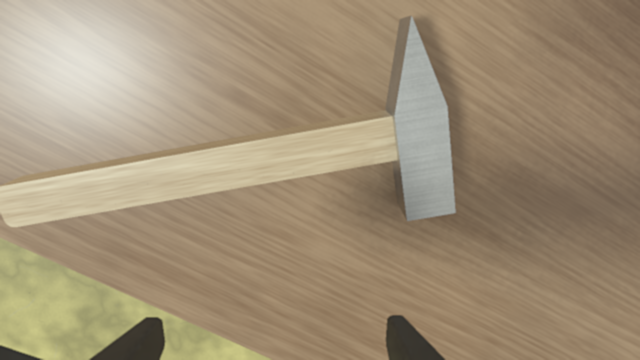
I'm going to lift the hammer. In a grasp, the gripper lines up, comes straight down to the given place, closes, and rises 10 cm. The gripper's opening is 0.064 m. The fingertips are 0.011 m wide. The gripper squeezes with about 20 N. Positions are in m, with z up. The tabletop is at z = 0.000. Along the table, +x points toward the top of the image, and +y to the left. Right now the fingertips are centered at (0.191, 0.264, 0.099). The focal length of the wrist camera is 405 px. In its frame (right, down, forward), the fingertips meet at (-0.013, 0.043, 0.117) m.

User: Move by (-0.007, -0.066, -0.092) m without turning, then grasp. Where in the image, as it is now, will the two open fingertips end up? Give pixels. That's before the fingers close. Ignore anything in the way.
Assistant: (357, 220) and (481, 220)

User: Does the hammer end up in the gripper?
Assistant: No

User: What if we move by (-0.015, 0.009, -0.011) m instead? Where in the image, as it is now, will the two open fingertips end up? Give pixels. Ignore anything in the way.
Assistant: (153, 346) and (350, 345)

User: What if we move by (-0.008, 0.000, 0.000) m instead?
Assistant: (167, 352) and (384, 350)

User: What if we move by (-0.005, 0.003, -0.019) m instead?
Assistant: (175, 304) and (365, 303)

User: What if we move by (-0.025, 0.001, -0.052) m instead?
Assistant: (210, 298) and (359, 297)

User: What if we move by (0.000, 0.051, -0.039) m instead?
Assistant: (62, 264) and (234, 263)

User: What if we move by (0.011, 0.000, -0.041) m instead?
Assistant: (198, 233) and (368, 232)
